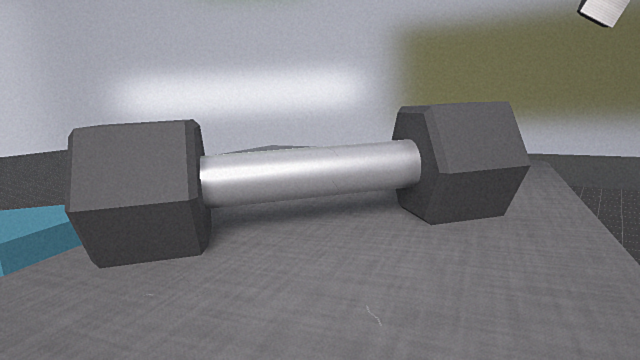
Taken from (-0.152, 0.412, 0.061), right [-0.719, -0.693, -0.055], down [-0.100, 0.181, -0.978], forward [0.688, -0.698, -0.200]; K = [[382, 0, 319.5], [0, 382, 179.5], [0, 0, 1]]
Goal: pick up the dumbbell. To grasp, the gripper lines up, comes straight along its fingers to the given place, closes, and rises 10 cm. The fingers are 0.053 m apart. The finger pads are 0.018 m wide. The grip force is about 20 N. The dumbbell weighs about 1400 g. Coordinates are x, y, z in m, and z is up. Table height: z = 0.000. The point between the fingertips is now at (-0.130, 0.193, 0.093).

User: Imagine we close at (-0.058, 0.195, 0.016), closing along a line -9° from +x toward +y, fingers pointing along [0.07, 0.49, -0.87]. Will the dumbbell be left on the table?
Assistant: Yes
